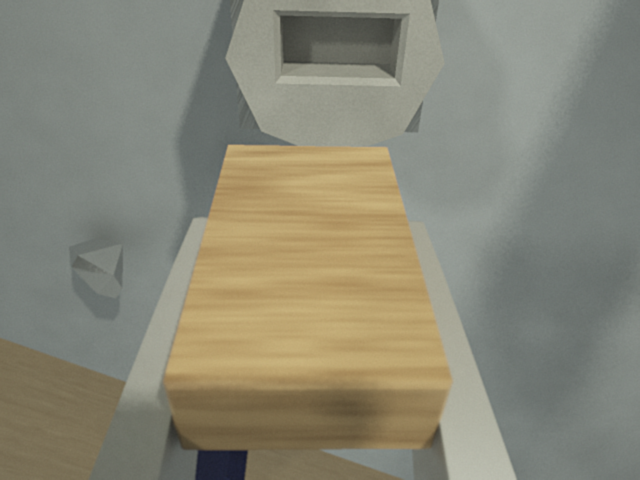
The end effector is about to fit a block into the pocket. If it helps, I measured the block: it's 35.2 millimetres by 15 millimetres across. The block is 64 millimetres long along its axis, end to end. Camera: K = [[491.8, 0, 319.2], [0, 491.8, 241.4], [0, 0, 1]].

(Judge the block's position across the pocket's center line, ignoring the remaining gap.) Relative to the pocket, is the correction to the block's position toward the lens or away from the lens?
Toward the lens
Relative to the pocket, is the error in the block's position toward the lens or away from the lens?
Away from the lens
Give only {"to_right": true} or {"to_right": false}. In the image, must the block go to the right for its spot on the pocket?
{"to_right": true}
